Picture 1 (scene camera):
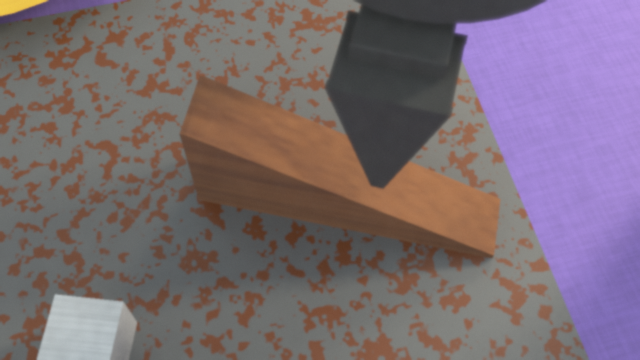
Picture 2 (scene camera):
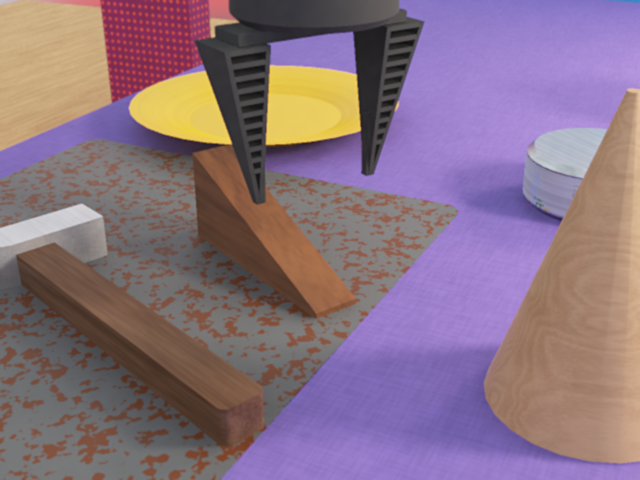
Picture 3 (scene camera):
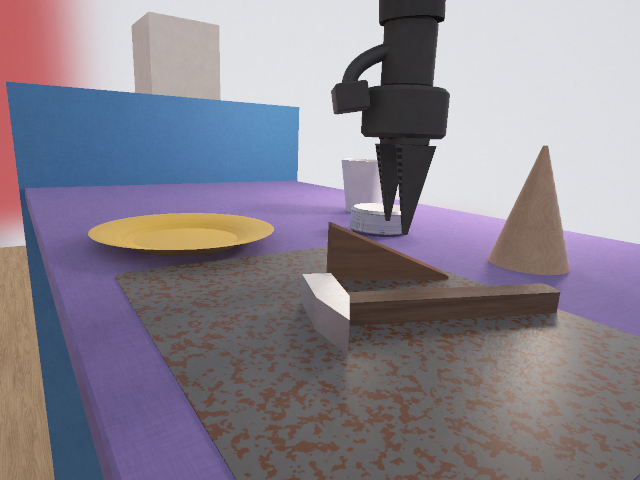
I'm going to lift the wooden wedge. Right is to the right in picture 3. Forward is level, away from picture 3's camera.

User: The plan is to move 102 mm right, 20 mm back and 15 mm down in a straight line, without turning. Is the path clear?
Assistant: Yes
